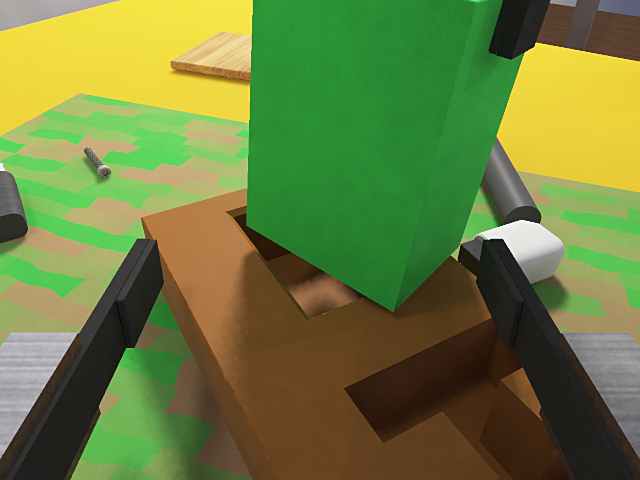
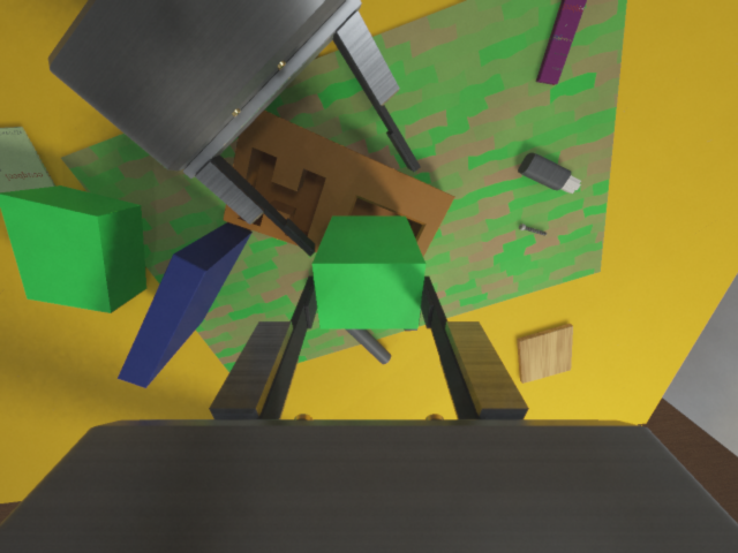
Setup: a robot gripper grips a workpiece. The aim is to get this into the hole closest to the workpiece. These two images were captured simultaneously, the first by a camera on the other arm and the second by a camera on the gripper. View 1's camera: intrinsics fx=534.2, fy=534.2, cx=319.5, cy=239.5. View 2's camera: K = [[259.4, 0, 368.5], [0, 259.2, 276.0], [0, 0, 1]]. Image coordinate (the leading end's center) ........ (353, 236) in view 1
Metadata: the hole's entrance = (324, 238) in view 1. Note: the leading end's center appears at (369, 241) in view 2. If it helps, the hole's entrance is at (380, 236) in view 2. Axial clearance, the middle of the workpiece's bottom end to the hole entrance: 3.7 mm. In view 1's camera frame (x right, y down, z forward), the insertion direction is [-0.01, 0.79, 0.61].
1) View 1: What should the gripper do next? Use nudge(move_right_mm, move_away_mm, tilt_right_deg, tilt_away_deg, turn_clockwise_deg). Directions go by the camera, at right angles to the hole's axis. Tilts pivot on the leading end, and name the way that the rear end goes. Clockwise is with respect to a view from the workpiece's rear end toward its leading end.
nudge(-10.0, 3.3, -6, 0, 23)
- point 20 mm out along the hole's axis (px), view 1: (325, 189)
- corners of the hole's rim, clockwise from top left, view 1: (232, 212), (335, 182), (428, 266), (309, 314)
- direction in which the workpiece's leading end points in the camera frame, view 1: [-0.11, 0.79, 0.61]
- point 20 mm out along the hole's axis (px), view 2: (383, 244)
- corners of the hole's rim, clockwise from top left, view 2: (357, 198), (423, 225), (400, 270), (338, 248)
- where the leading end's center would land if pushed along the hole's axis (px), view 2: (368, 240)
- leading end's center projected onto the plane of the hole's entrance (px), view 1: (353, 245)
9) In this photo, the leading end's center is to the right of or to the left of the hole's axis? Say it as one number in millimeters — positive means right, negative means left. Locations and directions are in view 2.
-11
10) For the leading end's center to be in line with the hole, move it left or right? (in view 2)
right
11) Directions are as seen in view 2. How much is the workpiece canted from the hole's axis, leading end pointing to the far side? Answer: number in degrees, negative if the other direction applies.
-2.2
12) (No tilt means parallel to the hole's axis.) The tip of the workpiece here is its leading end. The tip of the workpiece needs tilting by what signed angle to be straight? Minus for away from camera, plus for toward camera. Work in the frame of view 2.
-2.2°
